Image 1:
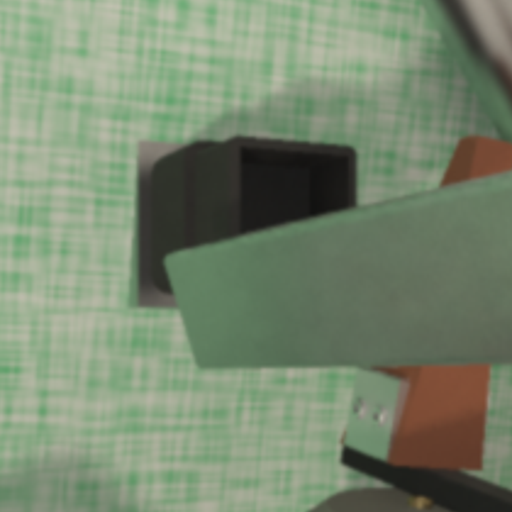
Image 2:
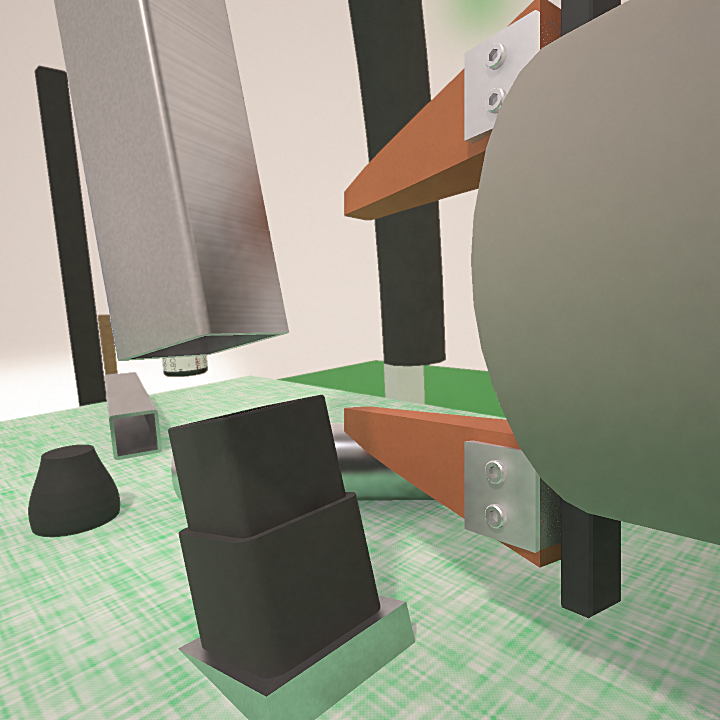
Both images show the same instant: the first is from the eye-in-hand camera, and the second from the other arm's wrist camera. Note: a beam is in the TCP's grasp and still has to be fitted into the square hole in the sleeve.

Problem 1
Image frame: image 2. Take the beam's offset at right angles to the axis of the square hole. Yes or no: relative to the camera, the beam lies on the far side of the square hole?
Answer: No

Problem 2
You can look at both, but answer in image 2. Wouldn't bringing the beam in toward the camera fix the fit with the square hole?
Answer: No

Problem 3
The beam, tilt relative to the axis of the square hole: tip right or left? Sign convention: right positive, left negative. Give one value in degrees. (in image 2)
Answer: -1.4

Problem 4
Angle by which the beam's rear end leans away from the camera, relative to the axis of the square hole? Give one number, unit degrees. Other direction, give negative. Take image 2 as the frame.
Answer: 0.9

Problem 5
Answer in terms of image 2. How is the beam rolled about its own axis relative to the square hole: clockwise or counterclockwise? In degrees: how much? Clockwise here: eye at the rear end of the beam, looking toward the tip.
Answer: Counterclockwise, 17.3°

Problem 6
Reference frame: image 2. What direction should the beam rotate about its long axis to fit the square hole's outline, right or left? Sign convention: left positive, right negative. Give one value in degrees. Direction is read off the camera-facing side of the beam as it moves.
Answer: 17.3

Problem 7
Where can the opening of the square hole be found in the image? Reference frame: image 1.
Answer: x=295, y=207

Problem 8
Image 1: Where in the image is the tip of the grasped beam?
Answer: x=236, y=298

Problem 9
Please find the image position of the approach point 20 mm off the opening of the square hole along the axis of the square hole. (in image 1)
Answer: x=336, y=195

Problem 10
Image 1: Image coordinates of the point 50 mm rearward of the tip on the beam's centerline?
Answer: x=357, y=281

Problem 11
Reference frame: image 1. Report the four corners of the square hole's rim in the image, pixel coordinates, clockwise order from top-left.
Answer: x=239, y=146, x=348, y=155, x=348, y=265, x=239, y=260

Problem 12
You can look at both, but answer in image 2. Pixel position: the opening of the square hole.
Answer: x=245, y=411

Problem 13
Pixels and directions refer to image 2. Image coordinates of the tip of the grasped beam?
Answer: x=207, y=346

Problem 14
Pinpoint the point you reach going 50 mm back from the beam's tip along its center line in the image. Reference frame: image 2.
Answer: x=152, y=52

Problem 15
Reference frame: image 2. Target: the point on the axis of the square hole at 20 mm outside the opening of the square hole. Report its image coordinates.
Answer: x=225, y=315

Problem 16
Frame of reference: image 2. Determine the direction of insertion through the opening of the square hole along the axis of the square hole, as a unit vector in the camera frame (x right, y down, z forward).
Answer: [0.21, 0.98, -0.03]

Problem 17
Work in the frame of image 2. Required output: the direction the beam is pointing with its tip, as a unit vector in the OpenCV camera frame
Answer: [0.20, 0.98, -0.05]

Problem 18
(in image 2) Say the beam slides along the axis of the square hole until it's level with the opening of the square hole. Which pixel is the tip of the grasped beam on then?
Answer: x=222, y=418

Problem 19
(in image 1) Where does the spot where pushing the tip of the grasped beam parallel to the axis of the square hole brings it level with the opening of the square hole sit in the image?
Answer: x=215, y=301
